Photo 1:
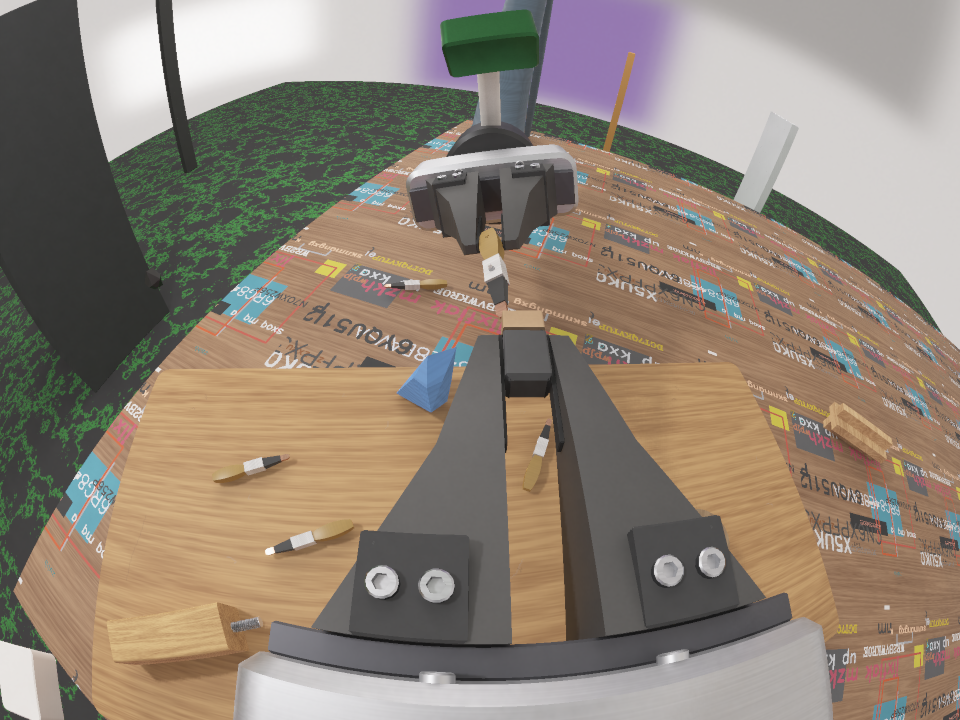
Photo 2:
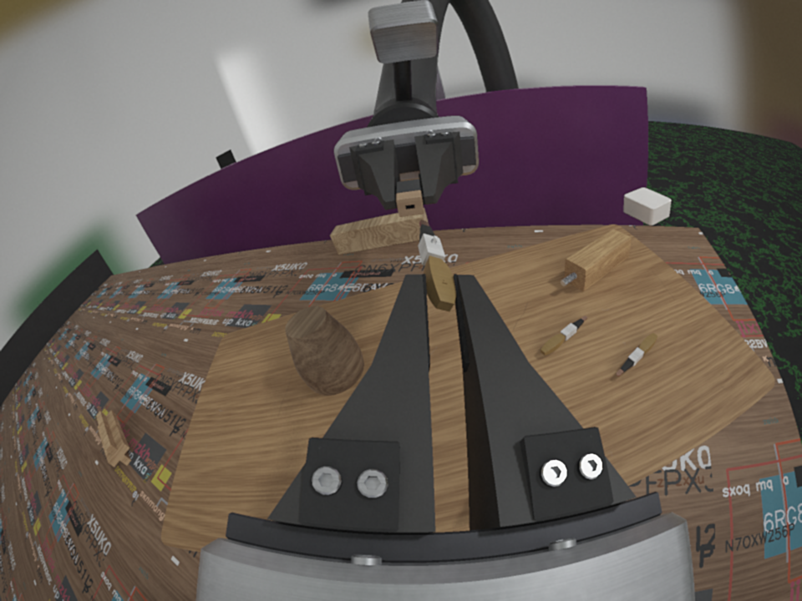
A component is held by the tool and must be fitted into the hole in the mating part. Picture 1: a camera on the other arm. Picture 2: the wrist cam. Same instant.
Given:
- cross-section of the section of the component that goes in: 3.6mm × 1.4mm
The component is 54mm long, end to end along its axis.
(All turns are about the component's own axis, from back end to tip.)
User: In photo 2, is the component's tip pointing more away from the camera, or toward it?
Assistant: away
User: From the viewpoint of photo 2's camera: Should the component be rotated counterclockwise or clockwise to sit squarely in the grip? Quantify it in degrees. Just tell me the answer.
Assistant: counterclockwise, 20°
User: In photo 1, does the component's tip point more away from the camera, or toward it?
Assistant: toward
